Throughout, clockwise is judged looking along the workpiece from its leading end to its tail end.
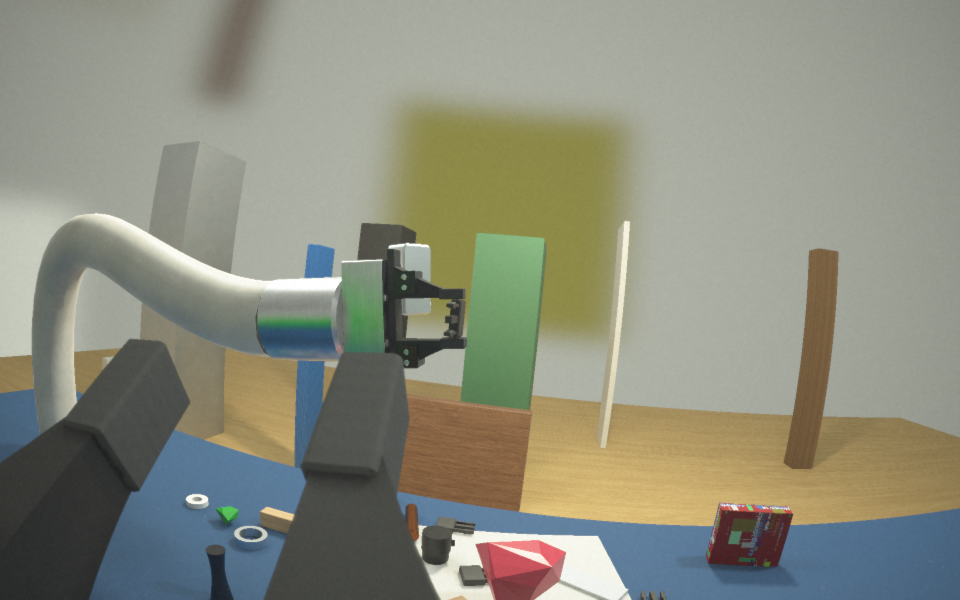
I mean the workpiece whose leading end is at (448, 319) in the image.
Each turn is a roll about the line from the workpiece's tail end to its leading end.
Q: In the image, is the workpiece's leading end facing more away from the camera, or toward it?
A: Toward
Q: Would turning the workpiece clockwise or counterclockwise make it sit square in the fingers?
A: Counterclockwise
